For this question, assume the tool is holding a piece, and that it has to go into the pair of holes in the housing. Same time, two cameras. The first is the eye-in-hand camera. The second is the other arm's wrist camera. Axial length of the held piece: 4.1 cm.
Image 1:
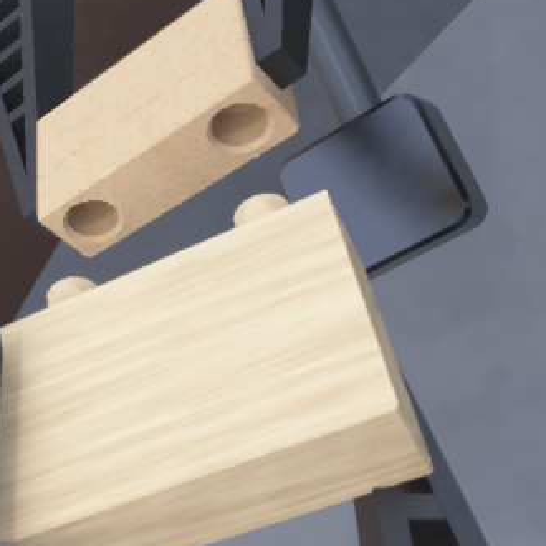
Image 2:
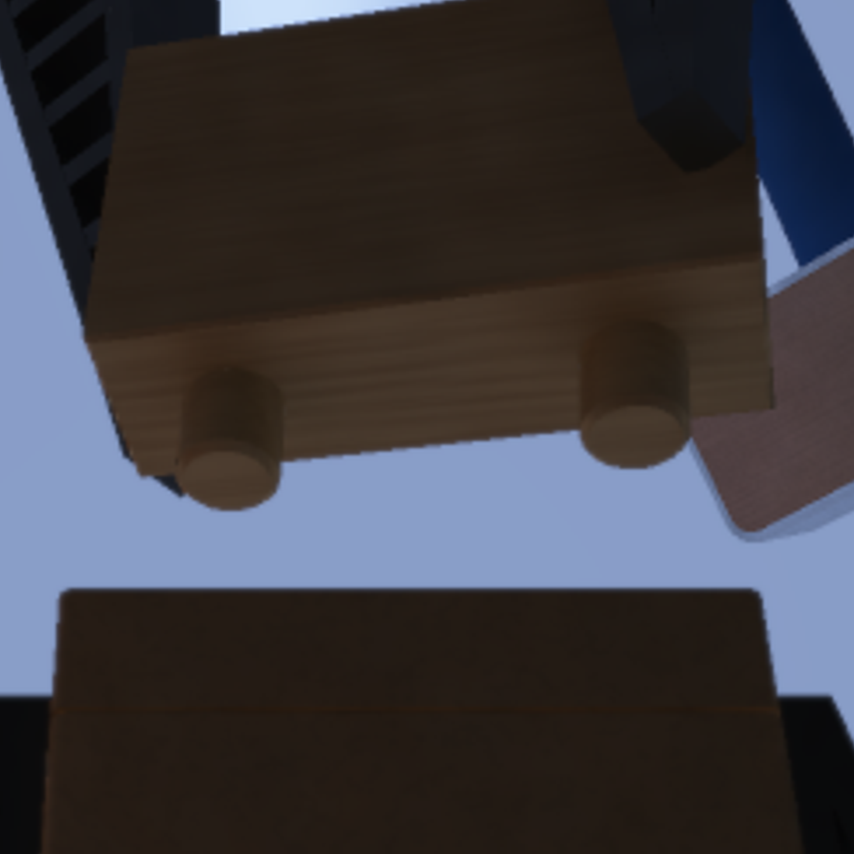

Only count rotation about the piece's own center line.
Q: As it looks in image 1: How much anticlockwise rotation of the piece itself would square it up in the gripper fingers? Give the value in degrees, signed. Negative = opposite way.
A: -28
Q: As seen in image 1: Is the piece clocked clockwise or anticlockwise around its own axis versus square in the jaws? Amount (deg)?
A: anticlockwise, 28°
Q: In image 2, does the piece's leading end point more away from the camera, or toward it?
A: toward
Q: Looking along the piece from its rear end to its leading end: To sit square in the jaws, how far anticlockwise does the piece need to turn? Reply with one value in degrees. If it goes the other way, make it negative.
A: -28
